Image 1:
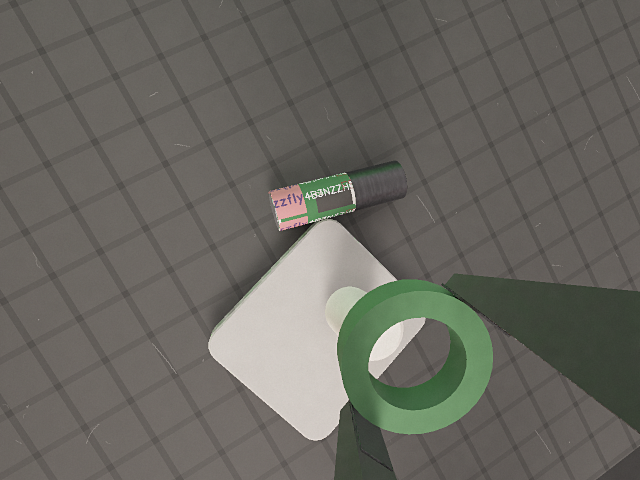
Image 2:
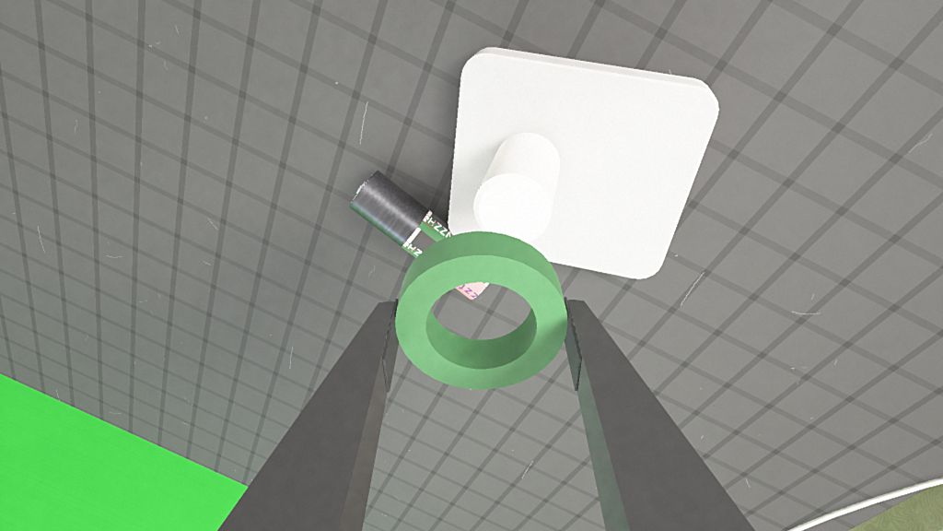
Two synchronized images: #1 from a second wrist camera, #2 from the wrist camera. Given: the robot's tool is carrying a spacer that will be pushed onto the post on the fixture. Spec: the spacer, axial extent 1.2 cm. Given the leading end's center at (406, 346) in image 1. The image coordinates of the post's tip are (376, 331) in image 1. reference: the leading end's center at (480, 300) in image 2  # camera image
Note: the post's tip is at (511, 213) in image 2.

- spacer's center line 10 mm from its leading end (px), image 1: (416, 362)
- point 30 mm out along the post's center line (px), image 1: (405, 353)
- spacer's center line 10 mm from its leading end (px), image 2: (481, 324)
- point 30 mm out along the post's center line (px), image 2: (494, 261)
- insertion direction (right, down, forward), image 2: [0.21, -0.53, 0.82]
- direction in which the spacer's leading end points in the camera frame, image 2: [0.01, -0.54, 0.84]
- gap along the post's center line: 40 mm
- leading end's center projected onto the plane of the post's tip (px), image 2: (504, 230)
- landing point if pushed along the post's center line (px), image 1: (366, 318)

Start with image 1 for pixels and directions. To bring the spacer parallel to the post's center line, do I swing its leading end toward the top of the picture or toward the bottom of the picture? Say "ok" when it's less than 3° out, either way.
down

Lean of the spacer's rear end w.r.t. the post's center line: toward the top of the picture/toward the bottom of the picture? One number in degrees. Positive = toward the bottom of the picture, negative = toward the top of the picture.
9

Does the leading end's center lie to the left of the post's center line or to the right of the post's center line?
left

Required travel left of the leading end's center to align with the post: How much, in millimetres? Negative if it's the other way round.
-4

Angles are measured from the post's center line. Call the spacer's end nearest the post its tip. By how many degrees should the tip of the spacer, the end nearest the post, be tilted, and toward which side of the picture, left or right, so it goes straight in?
7° to the left

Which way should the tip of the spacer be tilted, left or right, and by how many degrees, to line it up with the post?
Left, 7 degrees

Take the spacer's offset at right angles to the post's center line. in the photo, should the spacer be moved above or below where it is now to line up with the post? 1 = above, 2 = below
2

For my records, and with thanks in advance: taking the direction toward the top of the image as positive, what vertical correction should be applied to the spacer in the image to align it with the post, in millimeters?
-5 mm

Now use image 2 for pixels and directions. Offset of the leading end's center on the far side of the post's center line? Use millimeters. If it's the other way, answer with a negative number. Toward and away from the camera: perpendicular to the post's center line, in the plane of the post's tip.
7

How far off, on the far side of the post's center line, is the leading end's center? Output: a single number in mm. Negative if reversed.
7

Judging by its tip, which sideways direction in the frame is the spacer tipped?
Left
